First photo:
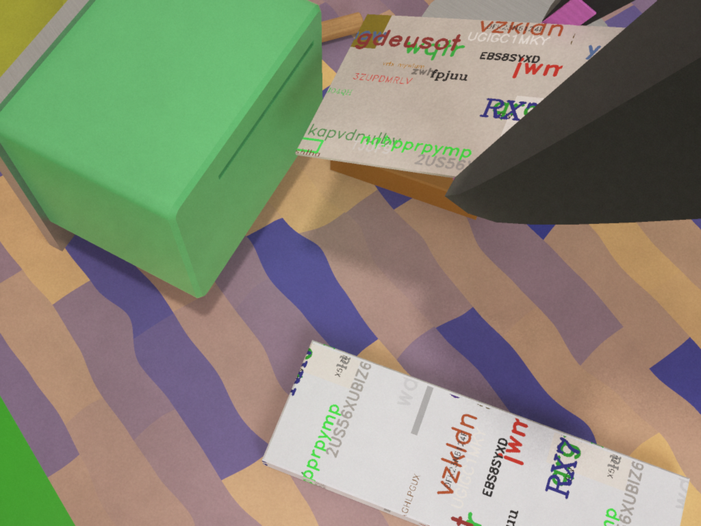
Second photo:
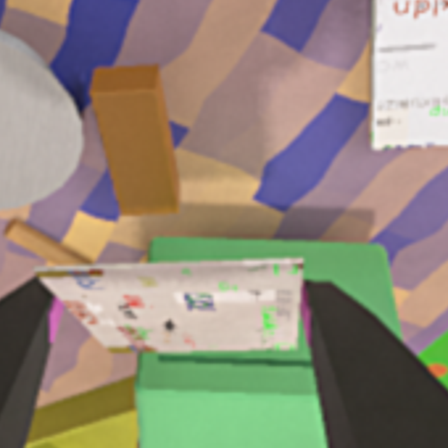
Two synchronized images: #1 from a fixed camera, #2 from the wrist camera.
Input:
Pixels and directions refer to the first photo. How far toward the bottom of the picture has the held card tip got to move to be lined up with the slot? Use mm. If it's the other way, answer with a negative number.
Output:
14.7
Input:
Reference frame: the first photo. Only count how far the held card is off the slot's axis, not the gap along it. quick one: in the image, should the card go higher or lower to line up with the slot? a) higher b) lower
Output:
b
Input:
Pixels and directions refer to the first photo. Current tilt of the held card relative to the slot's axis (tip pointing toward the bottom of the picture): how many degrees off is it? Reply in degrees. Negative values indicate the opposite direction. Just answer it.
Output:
15.5
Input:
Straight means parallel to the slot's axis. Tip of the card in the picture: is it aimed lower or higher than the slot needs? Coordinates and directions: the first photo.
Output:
lower
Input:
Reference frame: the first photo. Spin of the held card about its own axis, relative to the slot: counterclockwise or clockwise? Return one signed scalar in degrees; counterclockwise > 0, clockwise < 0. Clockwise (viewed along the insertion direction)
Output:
1.4
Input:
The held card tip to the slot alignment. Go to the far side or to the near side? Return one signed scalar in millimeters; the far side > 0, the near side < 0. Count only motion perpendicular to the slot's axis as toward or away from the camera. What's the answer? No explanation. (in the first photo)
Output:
-2.7
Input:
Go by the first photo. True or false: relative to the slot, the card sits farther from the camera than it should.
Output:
True
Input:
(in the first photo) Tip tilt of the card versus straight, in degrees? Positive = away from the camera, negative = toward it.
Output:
+16.2°
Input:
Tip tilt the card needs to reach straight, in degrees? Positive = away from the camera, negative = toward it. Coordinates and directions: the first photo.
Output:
-16.2°
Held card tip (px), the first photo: (332, 81)
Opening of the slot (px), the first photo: (268, 107)
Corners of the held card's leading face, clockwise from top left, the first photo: (365, 17), (366, 19), (297, 151), (296, 149)
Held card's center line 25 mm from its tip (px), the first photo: (408, 89)
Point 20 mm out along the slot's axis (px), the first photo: (327, 134)
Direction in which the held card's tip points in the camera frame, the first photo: [-0.86, -0.18, 0.47]
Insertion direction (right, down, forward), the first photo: [-0.88, -0.44, 0.18]
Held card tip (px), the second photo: (202, 349)
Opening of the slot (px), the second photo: (247, 361)
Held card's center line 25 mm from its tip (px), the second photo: (194, 330)
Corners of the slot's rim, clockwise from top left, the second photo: (157, 354), (338, 361), (339, 368), (157, 361)
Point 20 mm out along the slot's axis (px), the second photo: (251, 323)
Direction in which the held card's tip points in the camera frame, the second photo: [0.09, 0.49, 0.87]
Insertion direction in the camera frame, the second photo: [-0.01, 0.77, 0.63]
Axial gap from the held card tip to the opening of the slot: 14.2 mm
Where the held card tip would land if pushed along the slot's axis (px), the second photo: (202, 375)
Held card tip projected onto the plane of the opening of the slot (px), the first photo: (290, 62)
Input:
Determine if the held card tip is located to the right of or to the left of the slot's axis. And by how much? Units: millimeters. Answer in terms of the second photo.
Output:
13.7 mm left
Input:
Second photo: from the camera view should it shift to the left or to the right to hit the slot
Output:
to the right
